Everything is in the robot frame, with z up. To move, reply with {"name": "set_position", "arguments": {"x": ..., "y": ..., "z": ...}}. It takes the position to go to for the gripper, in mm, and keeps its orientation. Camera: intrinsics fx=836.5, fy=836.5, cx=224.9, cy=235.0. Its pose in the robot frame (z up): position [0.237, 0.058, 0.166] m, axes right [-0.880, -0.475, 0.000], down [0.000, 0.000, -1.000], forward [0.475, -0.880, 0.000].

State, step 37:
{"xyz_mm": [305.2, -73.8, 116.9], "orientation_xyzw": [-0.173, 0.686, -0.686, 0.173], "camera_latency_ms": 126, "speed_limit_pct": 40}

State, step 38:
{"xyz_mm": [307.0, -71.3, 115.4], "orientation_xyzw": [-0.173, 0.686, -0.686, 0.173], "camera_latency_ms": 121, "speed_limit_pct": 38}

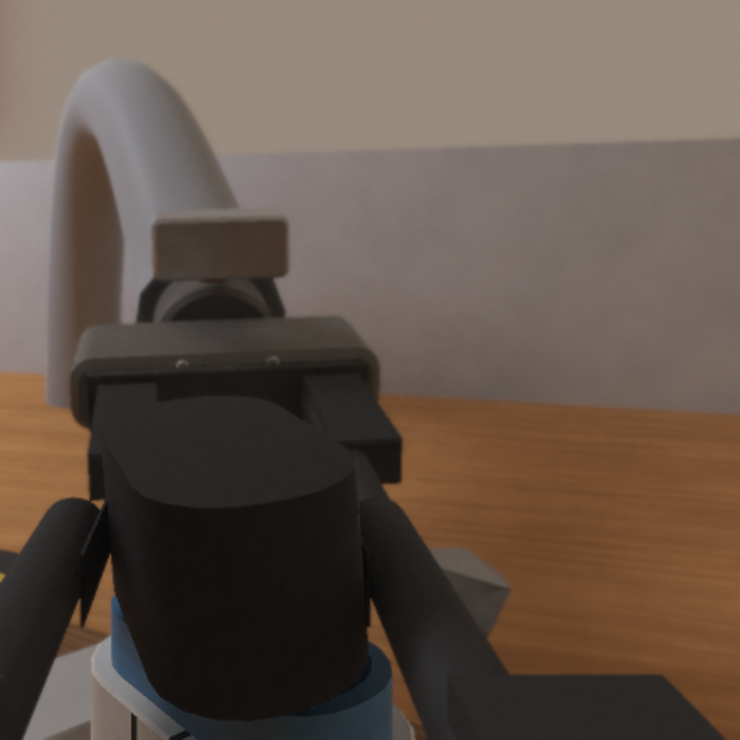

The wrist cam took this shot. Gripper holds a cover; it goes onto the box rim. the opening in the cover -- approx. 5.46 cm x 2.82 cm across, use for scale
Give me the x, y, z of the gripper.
[307.0, -71.3, 115.4]
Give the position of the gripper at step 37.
[305.2, -73.8, 116.9]
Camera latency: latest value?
121 ms
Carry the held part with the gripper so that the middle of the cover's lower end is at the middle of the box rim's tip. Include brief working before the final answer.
Now at [307.0, -71.3, 115.4]
Move by [-2.7, 1.0, -2.1]
x: 307.0 - 2.7 = 304.3
y: -71.3 + 1.0 = -70.3
z: 115.4 - 2.1 = 113.3
Answer: {"name": "set_position", "arguments": {"x": 304.3, "y": -70.3, "z": 113.3}}
